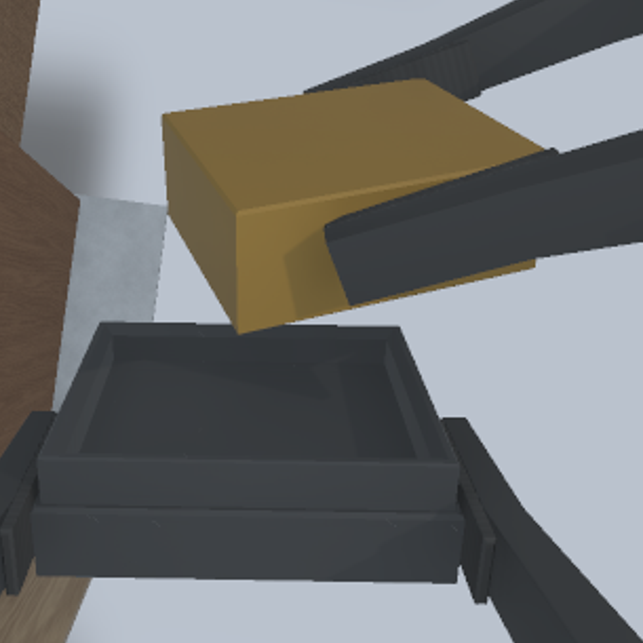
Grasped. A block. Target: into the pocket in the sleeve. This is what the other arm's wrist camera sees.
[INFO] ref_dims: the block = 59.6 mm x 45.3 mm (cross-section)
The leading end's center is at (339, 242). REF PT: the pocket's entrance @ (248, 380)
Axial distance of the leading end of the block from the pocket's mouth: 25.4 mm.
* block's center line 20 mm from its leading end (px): (345, 150)
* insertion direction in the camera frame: [-0.01, 0.94, 0.35]
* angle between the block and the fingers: 69°
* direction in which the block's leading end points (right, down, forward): [0.01, 0.84, 0.54]
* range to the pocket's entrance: 15.6 cm
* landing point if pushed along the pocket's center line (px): (333, 354)
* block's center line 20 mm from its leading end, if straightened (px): (345, 143)
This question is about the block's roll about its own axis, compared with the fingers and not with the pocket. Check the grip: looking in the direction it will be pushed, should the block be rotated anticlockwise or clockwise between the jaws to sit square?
It should be rotated clockwise between the jaws.
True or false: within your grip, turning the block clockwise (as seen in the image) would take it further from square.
False
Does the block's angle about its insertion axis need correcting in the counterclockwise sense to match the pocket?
No.
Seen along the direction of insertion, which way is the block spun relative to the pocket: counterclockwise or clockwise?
It's spun counterclockwise.
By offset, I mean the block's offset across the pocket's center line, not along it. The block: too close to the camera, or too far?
Too far
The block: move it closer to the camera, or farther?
Closer
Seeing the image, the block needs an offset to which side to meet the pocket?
The left
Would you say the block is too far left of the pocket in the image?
No
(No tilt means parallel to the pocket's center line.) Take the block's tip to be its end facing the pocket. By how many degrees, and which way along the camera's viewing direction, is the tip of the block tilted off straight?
12° away from the camera
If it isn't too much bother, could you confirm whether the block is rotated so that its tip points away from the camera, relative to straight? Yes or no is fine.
Yes
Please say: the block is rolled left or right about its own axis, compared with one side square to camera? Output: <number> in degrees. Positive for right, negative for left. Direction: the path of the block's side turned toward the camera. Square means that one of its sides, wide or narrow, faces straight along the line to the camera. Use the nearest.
28
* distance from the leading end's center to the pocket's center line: 22 mm
